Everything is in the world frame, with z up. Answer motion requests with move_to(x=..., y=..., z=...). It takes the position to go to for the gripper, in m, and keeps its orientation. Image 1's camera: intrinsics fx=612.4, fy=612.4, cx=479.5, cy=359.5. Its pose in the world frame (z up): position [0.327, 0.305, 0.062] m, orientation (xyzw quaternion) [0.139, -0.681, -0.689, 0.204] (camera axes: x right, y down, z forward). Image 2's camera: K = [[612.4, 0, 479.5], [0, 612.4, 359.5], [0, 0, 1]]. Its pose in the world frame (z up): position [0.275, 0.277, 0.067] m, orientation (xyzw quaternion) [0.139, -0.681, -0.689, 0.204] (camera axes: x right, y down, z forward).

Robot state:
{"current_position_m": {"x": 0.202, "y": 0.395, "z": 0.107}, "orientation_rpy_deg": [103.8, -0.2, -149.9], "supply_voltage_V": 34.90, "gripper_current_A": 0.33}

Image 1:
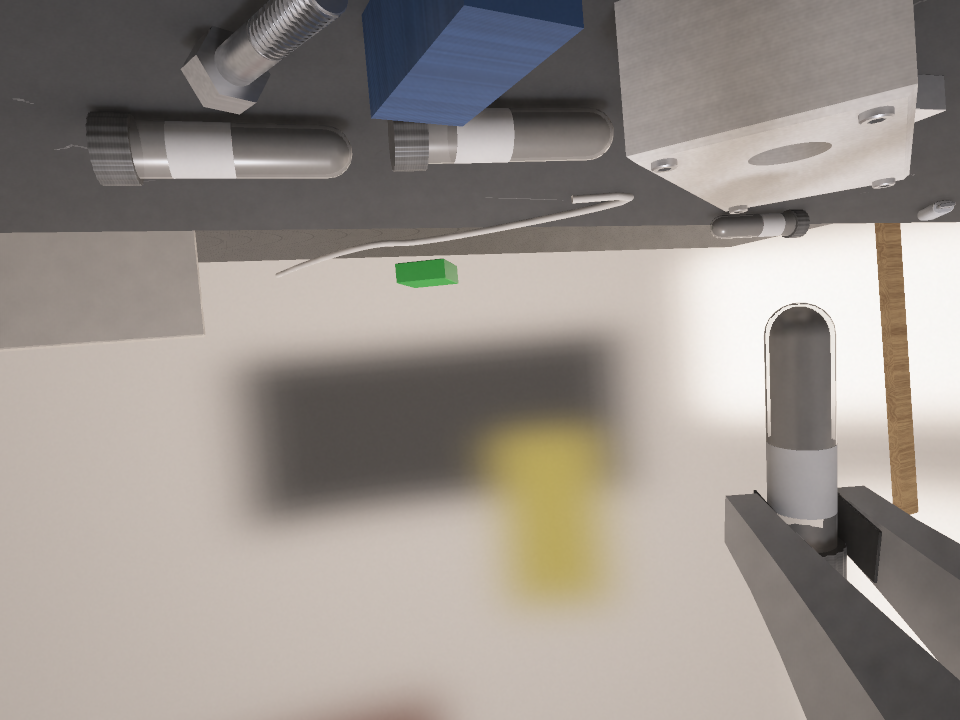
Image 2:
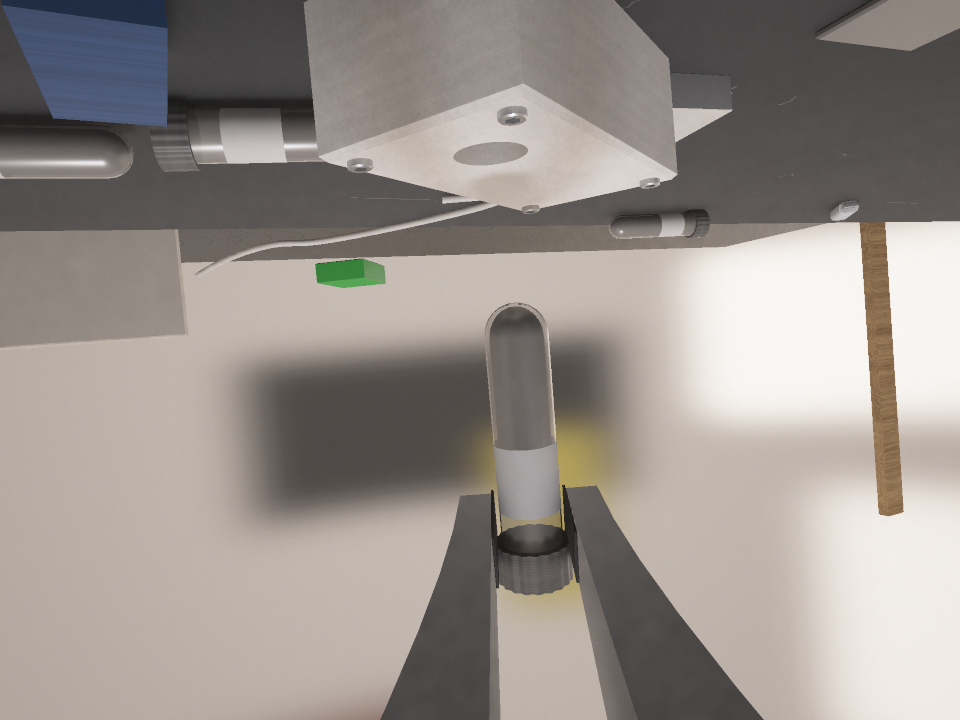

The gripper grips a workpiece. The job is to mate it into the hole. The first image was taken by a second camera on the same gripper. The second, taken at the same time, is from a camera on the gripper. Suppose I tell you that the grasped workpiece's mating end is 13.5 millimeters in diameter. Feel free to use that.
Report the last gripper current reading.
0.33 A
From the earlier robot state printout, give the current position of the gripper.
{"x": 0.202, "y": 0.395, "z": 0.107}
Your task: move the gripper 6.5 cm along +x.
move_to(x=0.267, y=0.395, z=0.107)
